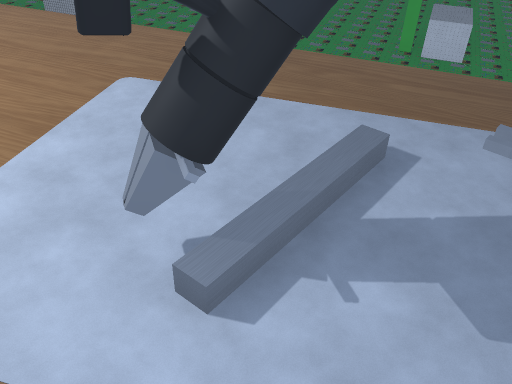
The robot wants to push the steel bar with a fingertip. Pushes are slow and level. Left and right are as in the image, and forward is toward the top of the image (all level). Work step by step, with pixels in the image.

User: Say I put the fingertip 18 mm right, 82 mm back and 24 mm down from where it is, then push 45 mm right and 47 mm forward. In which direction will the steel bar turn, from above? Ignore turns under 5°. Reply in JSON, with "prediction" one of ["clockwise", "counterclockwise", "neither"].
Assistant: Center of mass: [300, 199]
Path: [137, 309] to [209, 261]
The line of the push goes through the center of mass.
That leaves almost no lever to turn it.
Answer: {"prediction": "neither"}
